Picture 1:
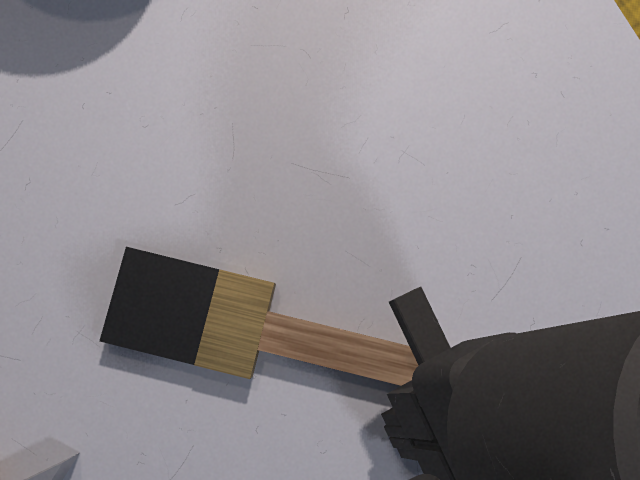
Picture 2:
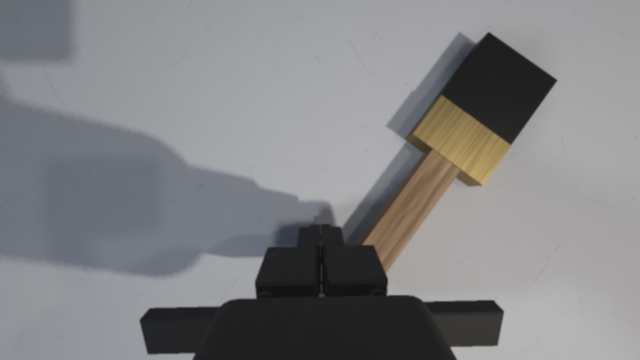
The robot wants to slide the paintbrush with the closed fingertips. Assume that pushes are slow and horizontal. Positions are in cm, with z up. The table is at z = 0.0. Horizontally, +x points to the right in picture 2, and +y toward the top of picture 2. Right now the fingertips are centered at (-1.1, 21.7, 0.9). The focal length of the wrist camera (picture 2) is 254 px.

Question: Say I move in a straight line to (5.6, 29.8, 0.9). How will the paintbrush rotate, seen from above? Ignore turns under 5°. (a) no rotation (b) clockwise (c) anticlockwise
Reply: b
